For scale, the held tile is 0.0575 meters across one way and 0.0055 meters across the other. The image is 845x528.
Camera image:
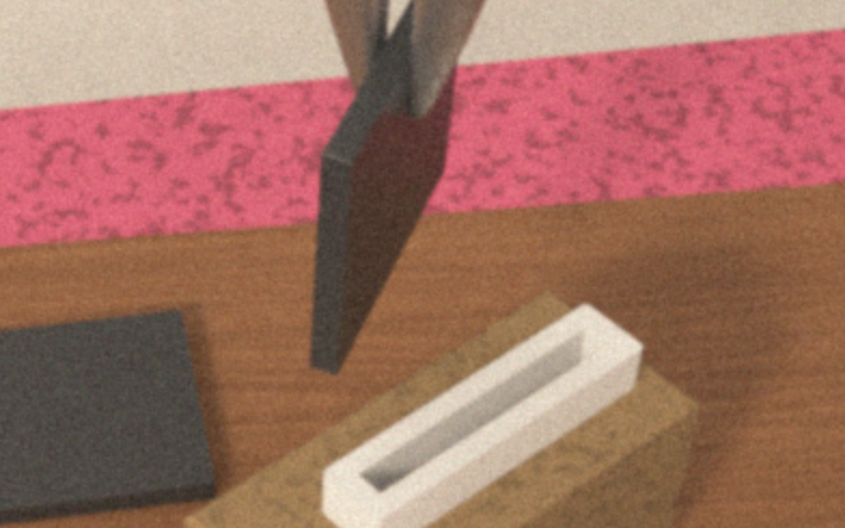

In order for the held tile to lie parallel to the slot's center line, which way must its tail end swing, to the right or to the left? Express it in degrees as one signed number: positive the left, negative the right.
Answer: 1
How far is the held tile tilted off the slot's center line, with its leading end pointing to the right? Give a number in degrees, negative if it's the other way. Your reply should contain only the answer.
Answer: -1
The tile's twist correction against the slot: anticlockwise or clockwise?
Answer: The twist correction is clockwise.
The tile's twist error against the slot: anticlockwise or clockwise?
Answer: The twist error is anticlockwise.
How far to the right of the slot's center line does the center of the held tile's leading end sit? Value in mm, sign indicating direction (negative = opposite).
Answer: -22.2
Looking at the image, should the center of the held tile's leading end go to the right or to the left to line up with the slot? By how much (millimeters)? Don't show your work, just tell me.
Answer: right, 22.2 mm
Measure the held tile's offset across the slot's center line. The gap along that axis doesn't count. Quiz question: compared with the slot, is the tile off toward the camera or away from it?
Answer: Away from it
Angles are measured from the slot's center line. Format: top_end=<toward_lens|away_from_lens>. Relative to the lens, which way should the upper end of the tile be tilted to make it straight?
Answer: top_end=away_from_lens
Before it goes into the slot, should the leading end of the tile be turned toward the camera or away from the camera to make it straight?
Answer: toward
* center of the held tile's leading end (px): (379, 266)
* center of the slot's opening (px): (486, 408)
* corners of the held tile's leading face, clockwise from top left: (418, 163), (445, 171), (337, 376), (309, 367)
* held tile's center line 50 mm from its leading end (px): (397, 64)
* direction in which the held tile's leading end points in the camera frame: [0.03, 0.59, 0.81]
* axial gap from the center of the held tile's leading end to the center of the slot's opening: 11.3 mm
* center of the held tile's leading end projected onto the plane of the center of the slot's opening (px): (376, 308)
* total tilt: 3 degrees
